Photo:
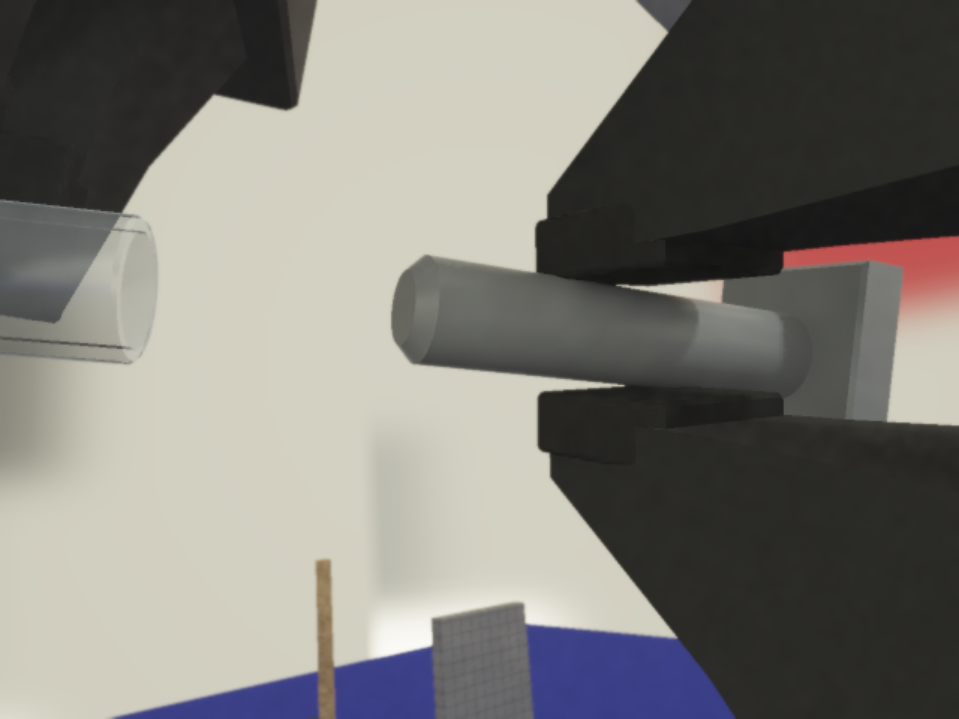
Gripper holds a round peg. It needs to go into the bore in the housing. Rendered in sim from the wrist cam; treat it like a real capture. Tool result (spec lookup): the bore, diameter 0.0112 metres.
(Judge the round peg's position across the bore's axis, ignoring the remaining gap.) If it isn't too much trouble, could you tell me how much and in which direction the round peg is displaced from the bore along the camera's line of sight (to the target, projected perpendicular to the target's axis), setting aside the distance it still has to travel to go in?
1.9 mm toward the camera

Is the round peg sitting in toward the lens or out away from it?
in

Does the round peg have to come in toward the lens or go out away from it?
out

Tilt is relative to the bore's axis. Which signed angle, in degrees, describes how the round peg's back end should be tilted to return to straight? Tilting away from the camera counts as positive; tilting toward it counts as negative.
-13.4°

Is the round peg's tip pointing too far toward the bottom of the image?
No

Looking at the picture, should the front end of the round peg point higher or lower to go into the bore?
lower

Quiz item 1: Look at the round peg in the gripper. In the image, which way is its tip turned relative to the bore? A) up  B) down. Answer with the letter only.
A

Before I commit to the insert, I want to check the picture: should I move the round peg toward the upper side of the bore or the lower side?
Move it toward the lower side in the picture.
